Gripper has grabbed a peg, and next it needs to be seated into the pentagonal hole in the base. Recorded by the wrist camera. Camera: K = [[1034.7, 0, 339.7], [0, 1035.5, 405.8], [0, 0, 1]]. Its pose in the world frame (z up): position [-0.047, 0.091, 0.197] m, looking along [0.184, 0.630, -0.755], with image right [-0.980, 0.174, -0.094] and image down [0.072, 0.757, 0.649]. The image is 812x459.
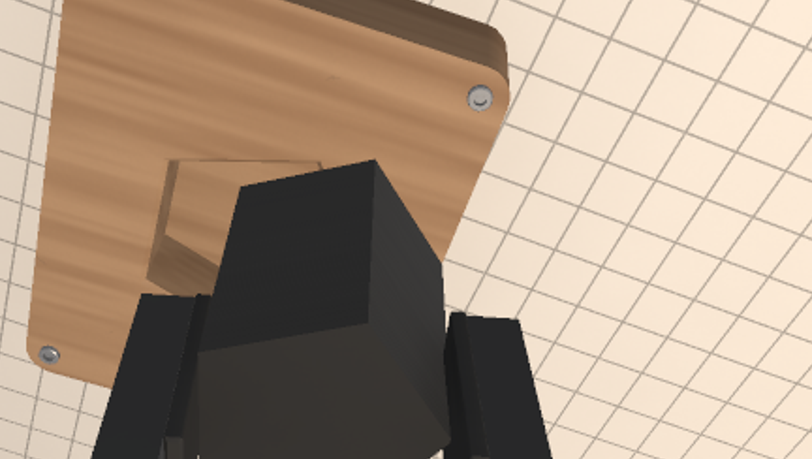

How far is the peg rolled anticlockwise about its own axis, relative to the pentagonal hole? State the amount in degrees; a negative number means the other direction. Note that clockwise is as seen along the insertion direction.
12
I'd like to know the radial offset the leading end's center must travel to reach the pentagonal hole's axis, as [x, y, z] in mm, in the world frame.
[19.1, 6.5, 0.0]
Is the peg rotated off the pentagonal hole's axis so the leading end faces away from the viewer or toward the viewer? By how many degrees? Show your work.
If it were straight, the peg would be seen about 33° from end-on
It's seen about 31° from end-on
Its tail end leans 33 - 31 = 2° toward the viewer, so its leading end points away from the viewer
So: away, 2 deg
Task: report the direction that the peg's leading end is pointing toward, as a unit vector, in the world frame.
[0.05, 0.01, -1.00]
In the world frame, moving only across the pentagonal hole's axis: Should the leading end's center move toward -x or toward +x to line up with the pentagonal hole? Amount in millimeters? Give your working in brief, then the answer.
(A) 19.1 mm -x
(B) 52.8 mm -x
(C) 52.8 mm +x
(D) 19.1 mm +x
Move to the right ≈ -14.9 mm, along [-0.92, 0.40, 0.00]
Move away from the viewer ≈ 13.6 mm, along [0.40, 0.92, 0.00]
x: -14.9 × -0.92 + 13.6 × 0.4 = 19.1 mm
So: D
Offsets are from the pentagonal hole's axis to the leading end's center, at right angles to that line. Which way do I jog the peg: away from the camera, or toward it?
away
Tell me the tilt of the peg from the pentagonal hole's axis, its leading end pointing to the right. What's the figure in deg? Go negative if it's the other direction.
-2
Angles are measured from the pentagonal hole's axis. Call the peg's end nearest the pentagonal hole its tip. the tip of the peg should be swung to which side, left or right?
right
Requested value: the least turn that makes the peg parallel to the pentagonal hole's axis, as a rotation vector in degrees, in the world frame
[-1, 3, 0]
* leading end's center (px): x=330, y=254
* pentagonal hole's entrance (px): x=250, y=253
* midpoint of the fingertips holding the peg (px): x=327, y=346
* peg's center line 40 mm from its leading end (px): x=316, y=389
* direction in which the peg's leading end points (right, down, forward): [0.05, -0.64, 0.77]
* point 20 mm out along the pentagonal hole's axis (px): x=233, y=310
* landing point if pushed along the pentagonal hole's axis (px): x=337, y=215
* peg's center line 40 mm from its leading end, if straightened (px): x=304, y=393
